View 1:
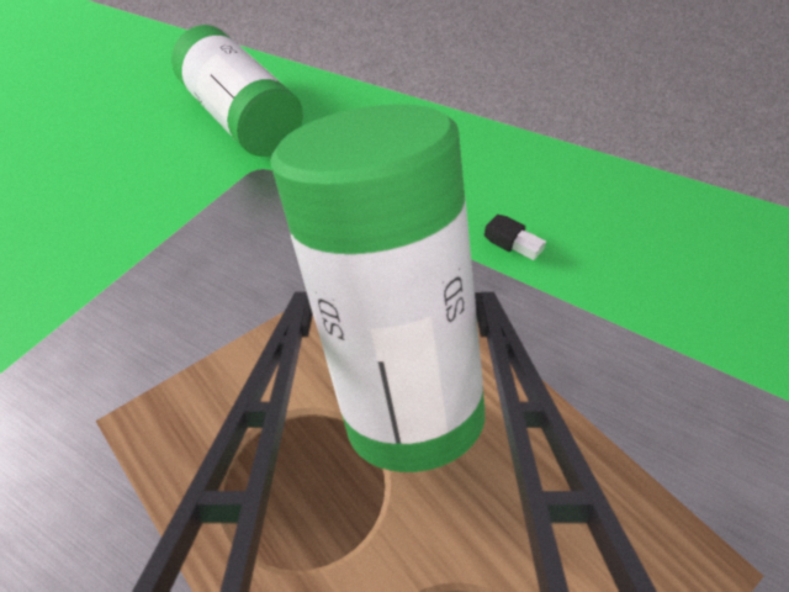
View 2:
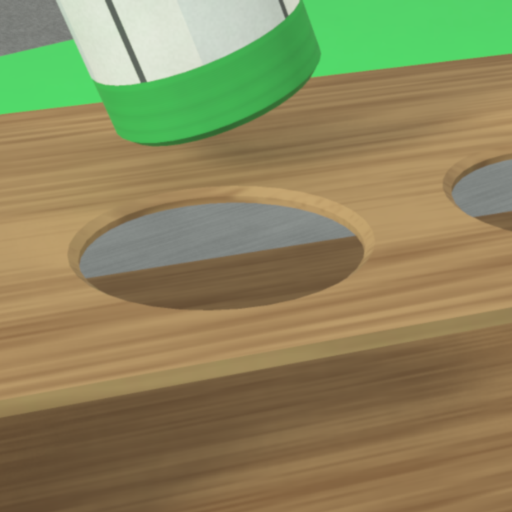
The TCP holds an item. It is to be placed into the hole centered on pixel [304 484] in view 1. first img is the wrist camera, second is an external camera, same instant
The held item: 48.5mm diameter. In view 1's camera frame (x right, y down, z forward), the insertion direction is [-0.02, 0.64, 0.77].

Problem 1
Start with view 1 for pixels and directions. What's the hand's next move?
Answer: Swing the item's top 8° to the right and 16° toward the viewer, pivoting on its lower end. Move the item 40.2 mm to the left and 13.2 mm toward the viewer. Then slide it straight in.
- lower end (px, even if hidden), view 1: (416, 419)
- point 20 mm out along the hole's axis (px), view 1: (299, 459)
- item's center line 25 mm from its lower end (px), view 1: (406, 366)
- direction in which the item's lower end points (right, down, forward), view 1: [0.15, 0.81, 0.56]
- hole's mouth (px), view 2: (222, 241)
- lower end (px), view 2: (220, 95)
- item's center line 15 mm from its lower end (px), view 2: (195, 33)
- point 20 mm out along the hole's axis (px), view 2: (216, 146)
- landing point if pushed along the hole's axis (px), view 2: (224, 166)
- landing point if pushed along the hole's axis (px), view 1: (413, 441)
